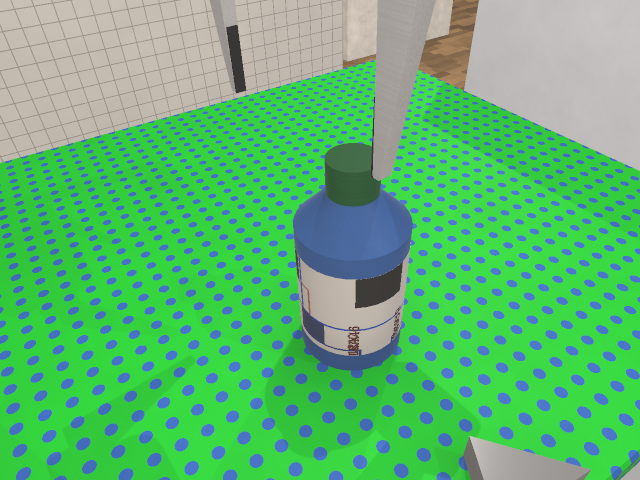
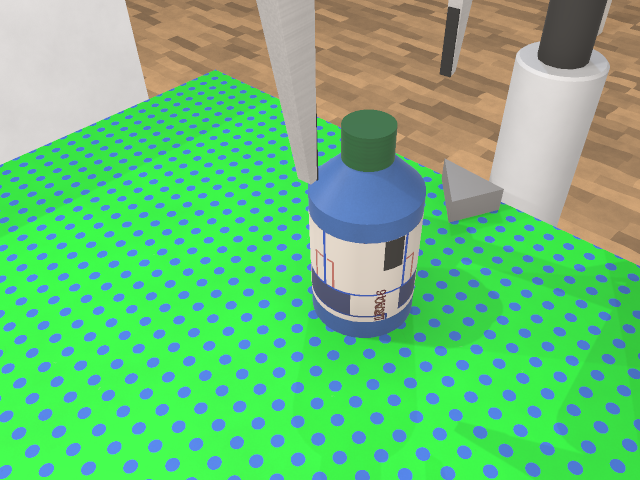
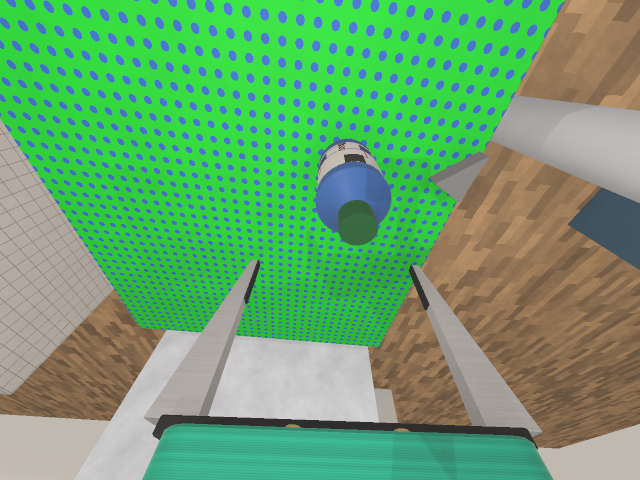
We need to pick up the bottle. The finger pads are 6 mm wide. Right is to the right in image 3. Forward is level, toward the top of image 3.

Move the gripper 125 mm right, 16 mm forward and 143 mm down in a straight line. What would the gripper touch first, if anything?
The bottle
